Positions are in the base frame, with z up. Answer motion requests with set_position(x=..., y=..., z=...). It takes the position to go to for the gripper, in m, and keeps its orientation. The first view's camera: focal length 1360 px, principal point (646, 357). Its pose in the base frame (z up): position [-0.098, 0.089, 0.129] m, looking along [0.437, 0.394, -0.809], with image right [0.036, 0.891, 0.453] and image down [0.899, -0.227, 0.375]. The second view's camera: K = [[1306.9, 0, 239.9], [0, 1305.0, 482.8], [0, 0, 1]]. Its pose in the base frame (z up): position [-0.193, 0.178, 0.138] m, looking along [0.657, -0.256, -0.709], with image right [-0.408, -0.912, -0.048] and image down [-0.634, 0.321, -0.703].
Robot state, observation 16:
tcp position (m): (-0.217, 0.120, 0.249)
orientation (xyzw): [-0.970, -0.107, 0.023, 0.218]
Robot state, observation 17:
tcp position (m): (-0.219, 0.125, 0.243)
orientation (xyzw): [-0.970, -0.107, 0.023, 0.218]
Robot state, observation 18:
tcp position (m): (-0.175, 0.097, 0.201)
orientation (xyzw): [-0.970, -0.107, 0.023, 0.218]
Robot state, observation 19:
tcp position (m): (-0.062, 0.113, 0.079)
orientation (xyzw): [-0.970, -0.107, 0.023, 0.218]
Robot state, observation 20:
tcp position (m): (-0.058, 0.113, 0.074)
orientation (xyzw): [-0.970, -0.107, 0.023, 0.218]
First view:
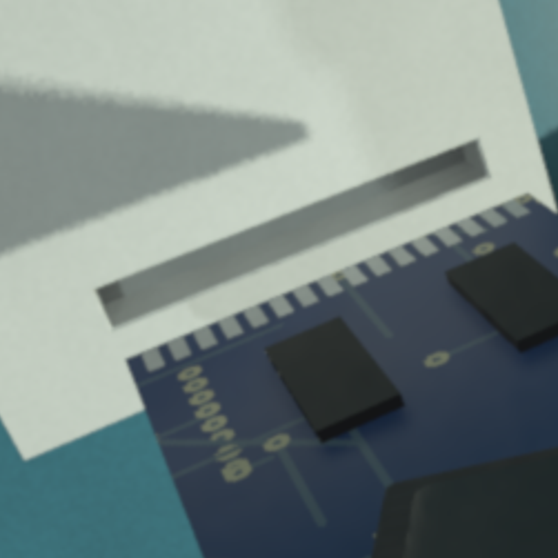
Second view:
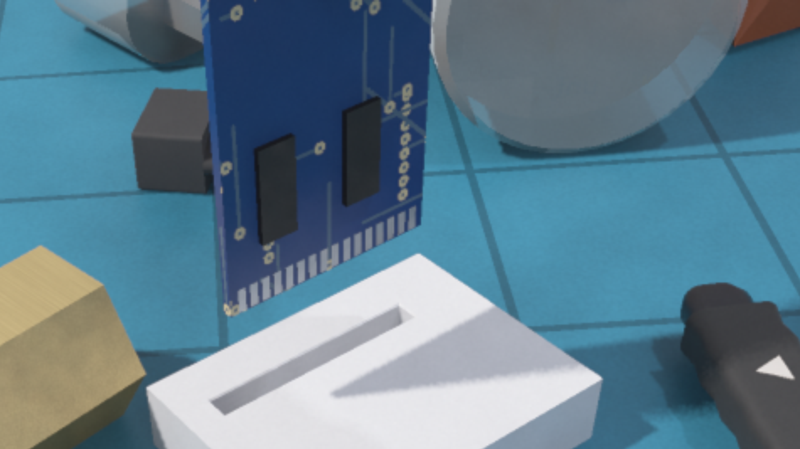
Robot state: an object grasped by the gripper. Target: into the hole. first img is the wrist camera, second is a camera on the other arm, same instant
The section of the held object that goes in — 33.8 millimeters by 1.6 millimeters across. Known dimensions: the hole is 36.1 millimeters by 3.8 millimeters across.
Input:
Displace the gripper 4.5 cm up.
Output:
set_position(x=-0.058, y=0.113, z=0.119)
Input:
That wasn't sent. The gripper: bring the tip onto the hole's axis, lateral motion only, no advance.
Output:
set_position(x=-0.057, y=0.114, z=0.074)
